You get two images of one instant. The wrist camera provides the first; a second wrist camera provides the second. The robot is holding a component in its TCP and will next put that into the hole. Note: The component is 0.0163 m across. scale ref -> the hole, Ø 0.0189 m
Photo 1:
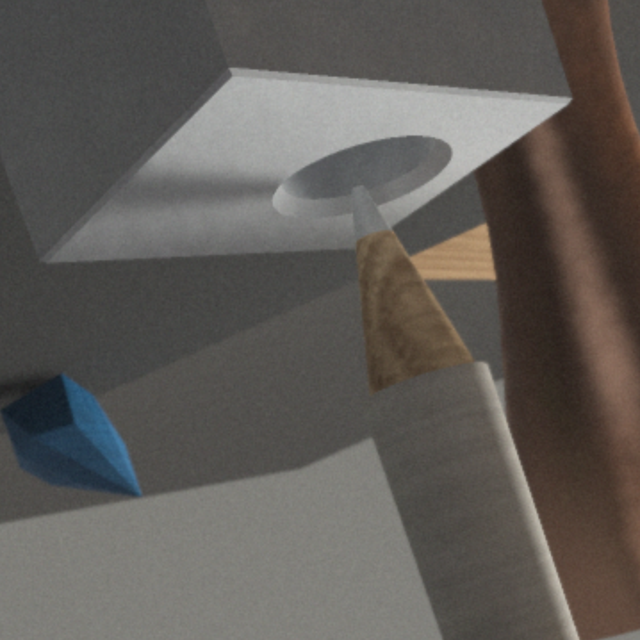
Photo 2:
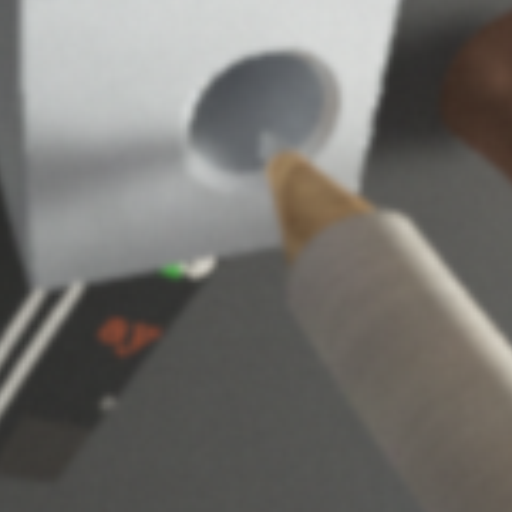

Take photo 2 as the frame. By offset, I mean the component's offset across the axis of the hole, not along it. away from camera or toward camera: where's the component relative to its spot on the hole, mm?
away from camera, 2 mm
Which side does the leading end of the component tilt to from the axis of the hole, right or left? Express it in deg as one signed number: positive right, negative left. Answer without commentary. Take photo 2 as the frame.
0
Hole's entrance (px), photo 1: (363,179)
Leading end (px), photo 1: (357,188)
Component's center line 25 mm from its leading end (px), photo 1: (425,388)
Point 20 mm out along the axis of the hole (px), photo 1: (418,342)
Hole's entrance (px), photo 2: (262,122)
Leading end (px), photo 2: (265,136)
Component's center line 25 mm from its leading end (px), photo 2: (353,270)
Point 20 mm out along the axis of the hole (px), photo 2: (330,227)
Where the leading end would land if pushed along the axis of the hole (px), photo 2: (265,136)
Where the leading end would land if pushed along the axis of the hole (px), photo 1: (357,187)
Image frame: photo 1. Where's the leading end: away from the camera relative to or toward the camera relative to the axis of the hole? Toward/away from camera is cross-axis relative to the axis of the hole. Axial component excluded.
Away
